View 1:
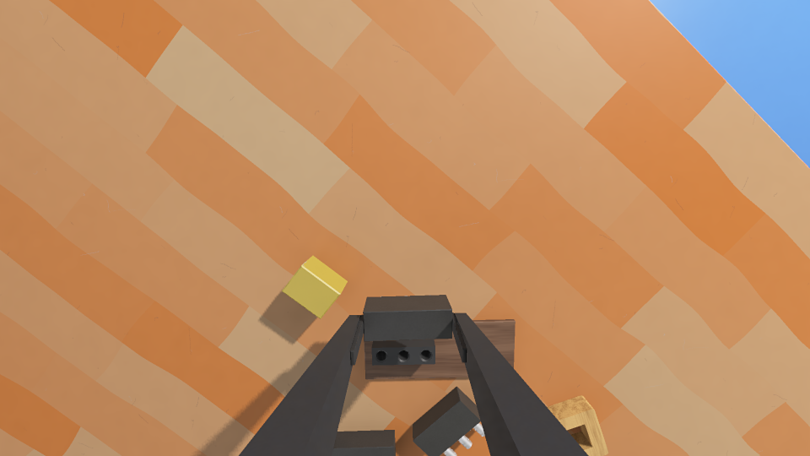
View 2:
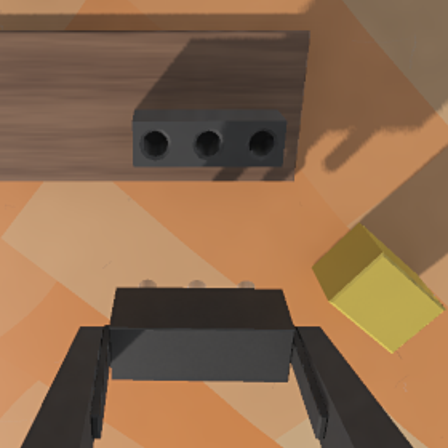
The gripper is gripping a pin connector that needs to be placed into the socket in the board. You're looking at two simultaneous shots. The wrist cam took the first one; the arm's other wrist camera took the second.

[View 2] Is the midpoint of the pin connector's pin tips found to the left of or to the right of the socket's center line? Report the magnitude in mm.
Left, 8 mm
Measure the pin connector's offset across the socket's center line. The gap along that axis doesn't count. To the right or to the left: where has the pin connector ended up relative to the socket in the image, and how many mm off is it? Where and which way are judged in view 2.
To the left, 8 mm
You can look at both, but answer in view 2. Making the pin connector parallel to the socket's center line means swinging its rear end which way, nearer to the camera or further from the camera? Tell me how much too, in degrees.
0°
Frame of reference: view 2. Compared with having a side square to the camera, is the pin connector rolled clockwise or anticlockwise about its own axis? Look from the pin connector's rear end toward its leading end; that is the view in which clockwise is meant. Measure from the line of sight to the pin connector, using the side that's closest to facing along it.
Clockwise
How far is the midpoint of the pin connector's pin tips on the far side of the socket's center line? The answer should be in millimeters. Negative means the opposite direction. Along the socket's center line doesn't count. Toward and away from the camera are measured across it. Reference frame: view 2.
33
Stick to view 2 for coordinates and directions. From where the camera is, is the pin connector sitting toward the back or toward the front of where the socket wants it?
back
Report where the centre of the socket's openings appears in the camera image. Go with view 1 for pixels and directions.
x=403, y=356
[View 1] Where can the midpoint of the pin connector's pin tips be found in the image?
x=406, y=299
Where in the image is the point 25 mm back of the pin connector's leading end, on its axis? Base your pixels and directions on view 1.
x=407, y=321
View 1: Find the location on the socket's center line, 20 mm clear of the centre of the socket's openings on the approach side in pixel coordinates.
x=403, y=379
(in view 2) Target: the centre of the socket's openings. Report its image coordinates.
x=208, y=144
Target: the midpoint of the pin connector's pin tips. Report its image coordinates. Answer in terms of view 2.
x=196, y=288
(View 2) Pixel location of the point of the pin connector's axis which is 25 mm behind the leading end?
x=199, y=344
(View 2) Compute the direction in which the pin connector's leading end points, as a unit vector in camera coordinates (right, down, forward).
[0.02, -0.51, 0.86]
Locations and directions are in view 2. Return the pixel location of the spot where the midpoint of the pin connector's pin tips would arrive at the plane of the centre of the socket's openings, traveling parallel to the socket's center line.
x=195, y=279
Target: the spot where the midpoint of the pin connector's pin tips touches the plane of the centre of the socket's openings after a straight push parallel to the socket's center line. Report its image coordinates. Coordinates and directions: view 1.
x=406, y=296
